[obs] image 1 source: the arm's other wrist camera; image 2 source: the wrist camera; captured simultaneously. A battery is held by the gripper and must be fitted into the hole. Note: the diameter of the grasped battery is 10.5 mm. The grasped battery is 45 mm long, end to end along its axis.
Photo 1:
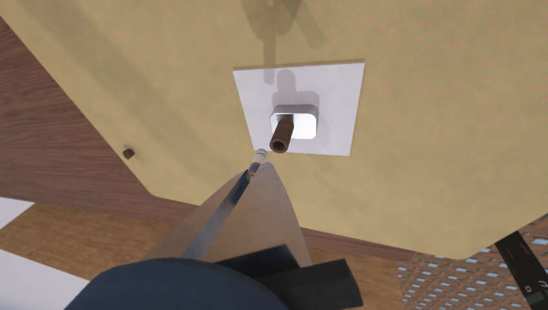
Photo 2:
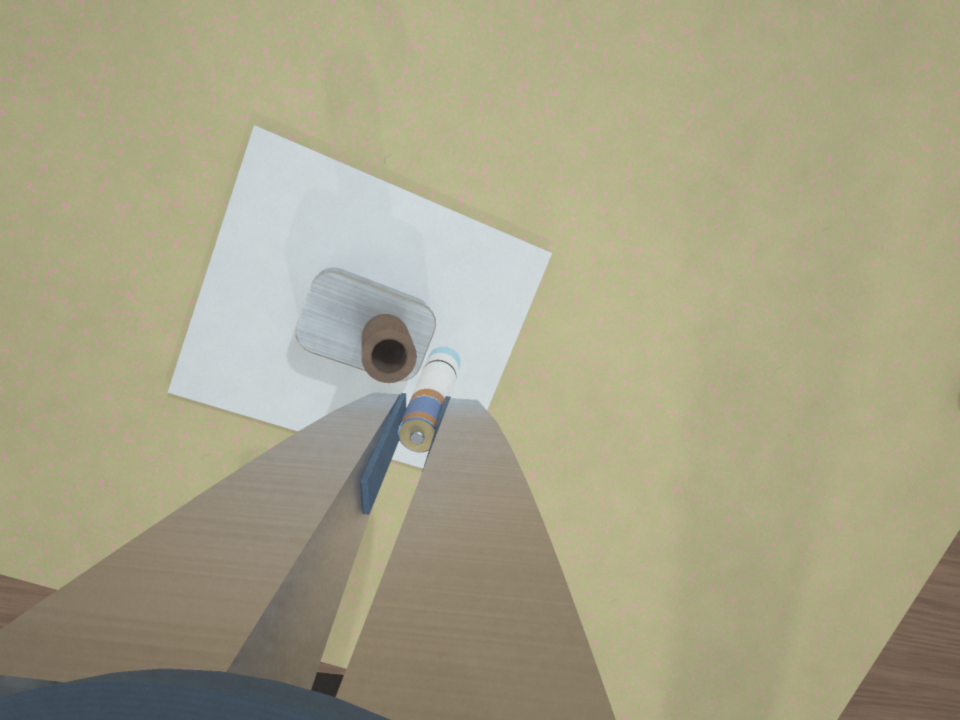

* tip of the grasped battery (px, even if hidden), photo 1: (261, 153)
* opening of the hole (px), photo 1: (278, 146)
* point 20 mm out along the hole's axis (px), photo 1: (273, 161)
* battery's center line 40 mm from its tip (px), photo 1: (253, 175)
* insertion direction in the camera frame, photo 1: [0.25, -0.67, 0.70]
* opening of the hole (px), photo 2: (389, 356)
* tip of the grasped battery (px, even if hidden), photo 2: (444, 360)
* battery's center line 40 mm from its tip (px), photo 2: (420, 427)
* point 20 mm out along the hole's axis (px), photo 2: (392, 372)
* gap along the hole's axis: 5.1 mm
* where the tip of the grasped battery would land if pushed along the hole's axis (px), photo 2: (442, 357)
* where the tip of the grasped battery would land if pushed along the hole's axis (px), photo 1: (263, 149)
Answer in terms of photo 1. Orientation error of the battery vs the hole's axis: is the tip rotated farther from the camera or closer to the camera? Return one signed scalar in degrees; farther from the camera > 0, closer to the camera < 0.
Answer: 20
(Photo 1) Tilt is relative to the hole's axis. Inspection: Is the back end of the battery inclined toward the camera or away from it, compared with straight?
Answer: The back end is inclined 20° toward the camera.
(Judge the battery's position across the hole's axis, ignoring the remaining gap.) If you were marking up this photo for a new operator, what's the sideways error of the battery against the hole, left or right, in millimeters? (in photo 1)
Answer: Left, 12.3 mm
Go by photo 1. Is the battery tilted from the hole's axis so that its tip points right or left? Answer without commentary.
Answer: left
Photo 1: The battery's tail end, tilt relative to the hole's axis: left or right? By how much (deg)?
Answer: right, 2 degrees
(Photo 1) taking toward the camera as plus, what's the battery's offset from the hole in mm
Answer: -11.9 mm
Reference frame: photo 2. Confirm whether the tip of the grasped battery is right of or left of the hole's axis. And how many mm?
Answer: right, 17.1 mm
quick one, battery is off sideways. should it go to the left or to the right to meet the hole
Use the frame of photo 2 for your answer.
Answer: to the left
